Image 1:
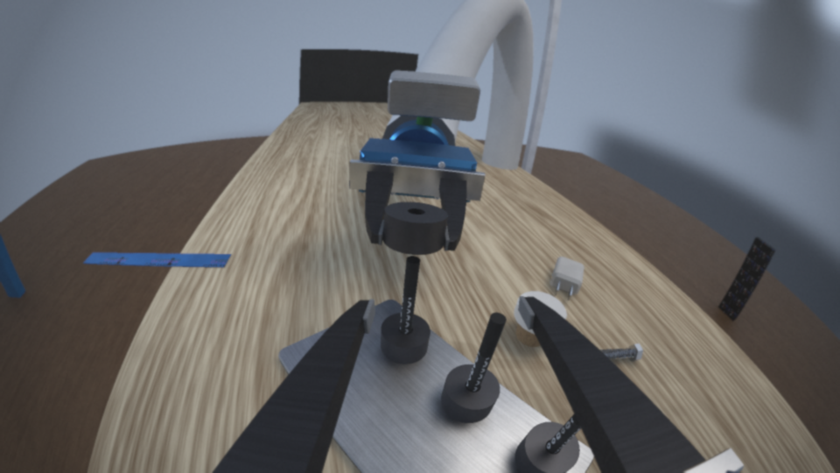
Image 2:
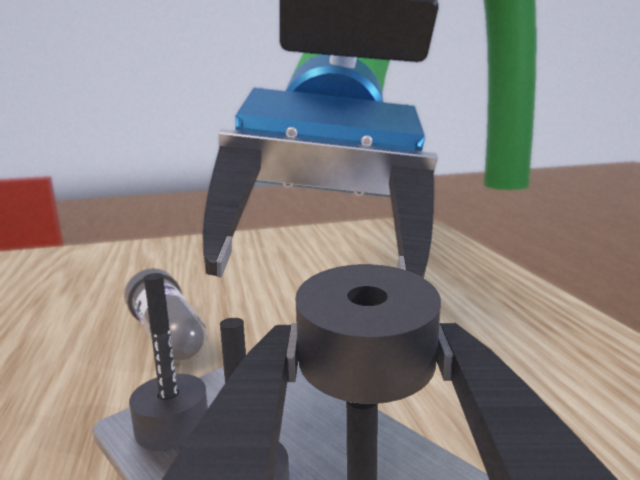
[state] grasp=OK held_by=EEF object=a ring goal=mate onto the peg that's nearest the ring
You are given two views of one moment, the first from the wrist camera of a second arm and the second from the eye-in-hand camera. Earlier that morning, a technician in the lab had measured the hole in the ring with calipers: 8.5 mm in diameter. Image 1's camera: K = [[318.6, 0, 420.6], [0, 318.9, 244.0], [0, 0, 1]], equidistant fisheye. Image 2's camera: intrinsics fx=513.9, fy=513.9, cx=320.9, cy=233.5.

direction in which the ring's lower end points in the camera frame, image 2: [0.02, 0.92, 0.39]
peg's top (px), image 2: [362, 399]
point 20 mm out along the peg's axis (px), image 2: [362, 319]
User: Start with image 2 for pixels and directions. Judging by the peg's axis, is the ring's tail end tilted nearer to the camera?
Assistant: yes
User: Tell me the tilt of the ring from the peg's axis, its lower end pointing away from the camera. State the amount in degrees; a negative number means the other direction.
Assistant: +6
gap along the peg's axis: 11 mm
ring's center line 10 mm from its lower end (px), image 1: [415, 222]
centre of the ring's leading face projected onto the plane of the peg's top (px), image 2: [366, 399]
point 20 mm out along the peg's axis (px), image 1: [417, 224]
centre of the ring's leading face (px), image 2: [366, 357]
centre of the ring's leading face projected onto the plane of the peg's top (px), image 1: [411, 259]
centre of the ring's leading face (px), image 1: [413, 241]
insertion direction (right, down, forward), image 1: [-0.10, 0.86, 0.51]
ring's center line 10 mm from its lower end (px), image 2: [367, 318]
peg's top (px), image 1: [413, 259]
